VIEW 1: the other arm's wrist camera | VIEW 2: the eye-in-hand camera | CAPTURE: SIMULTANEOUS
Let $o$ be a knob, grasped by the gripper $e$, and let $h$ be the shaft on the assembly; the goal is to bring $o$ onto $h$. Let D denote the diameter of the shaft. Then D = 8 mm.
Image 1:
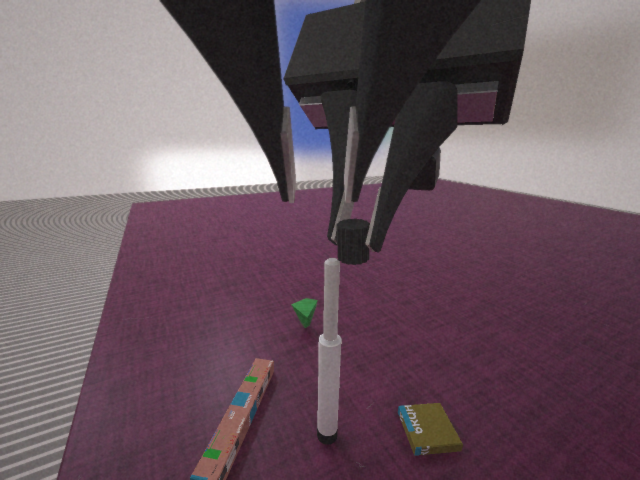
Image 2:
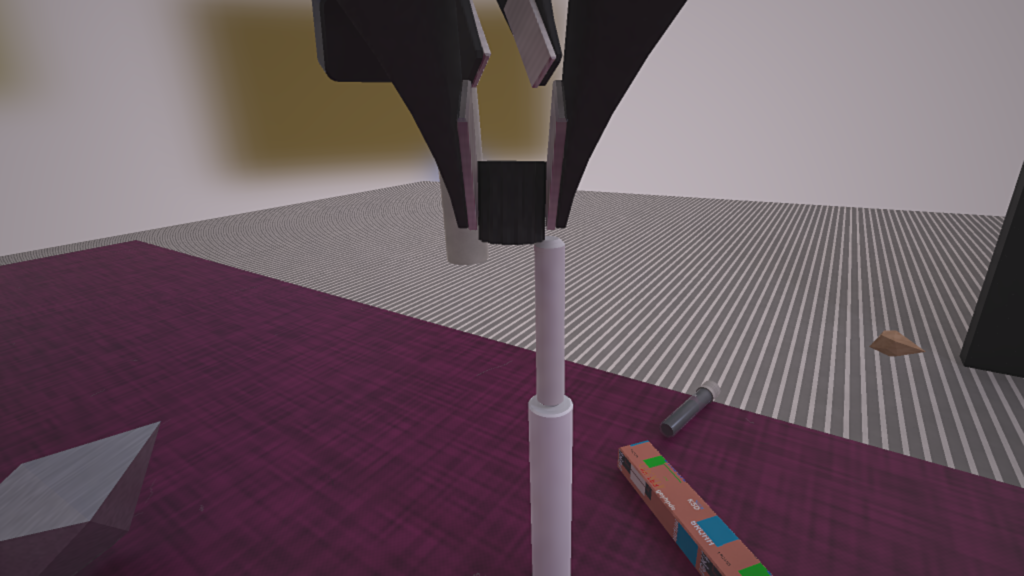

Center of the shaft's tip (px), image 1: [332, 259]
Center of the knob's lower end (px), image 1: [353, 257]
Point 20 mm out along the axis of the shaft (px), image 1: [333, 222]
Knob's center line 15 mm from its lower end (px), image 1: [353, 230]
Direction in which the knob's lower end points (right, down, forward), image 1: [0.05, 0.92, 0.38]
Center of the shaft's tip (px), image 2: [549, 238]
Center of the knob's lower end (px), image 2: [511, 239]
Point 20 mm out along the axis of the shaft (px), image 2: [549, 157]
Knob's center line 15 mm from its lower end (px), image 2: [511, 176]
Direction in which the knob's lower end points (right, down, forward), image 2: [0.00, 0.96, 0.28]
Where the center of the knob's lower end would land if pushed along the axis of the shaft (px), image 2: [511, 244]
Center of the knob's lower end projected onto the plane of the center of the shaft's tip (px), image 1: [353, 260]
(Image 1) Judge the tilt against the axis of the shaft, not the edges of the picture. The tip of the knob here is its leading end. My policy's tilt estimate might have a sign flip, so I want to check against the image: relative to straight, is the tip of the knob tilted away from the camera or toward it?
The tip is tilted away from the camera.
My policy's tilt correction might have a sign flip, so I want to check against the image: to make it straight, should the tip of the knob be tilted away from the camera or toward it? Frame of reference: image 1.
The tip should be tilted toward the camera.
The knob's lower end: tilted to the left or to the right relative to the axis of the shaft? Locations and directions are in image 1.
Right
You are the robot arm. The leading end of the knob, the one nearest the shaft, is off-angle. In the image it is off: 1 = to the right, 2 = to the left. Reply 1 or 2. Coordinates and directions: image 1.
1
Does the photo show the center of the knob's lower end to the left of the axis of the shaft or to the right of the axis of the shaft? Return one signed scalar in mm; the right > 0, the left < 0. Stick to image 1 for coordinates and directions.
10.8
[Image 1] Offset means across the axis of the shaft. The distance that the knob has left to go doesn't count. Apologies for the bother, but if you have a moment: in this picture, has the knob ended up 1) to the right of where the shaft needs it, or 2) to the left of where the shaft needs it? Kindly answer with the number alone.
1
